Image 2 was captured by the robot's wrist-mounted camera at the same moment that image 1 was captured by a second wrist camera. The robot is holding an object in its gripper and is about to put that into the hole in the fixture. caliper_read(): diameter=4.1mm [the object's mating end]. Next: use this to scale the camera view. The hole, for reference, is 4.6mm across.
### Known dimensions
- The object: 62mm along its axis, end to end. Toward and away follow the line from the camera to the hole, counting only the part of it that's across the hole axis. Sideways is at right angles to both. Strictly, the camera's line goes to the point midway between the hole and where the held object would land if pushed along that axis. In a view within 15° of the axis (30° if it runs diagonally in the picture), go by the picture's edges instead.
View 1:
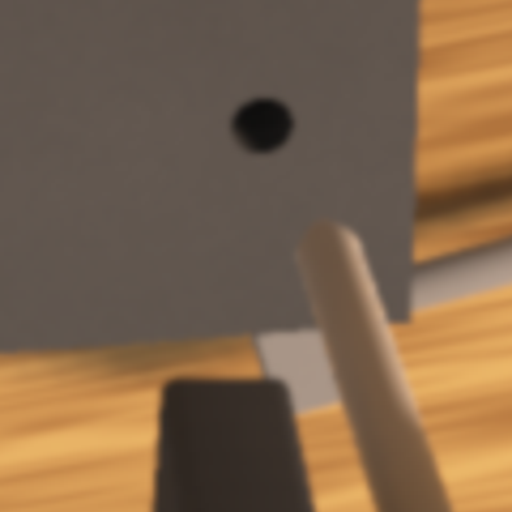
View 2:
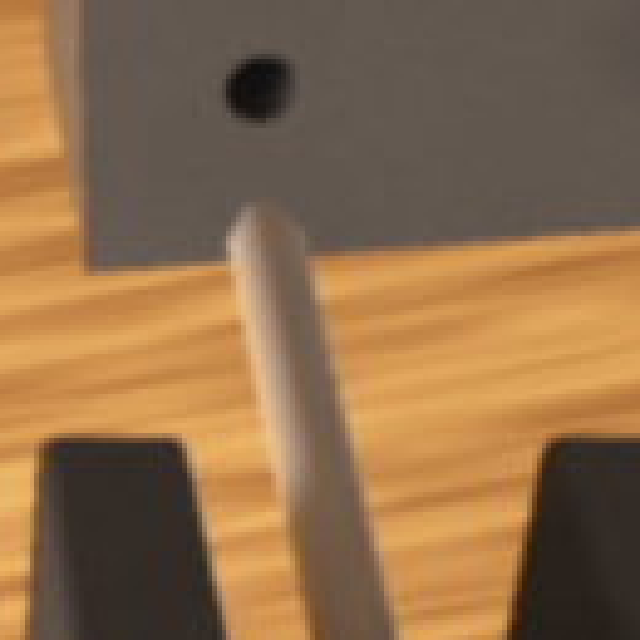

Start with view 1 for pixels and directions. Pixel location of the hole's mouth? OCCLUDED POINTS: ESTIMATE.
(262, 126)
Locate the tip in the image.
(322, 236)
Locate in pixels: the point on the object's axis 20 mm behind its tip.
(372, 386)
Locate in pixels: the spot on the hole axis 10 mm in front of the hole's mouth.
(278, 194)
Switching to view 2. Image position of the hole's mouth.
(261, 89)
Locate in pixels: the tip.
(261, 218)
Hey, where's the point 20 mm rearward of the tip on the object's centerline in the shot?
(306, 426)
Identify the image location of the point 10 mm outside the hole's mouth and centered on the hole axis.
(285, 166)
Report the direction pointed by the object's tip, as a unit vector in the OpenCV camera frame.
[0.02, -0.64, 0.77]
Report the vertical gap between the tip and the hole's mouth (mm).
16.0
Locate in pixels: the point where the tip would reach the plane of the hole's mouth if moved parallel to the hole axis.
(224, 91)
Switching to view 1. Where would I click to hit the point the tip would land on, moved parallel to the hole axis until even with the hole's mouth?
(293, 123)
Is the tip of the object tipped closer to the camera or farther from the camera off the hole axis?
farther
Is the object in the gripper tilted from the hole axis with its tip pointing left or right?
left
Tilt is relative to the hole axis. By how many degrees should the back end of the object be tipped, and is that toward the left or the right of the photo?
2°, toward the left.
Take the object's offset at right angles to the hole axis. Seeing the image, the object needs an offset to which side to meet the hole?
The left
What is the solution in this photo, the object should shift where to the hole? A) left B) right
A
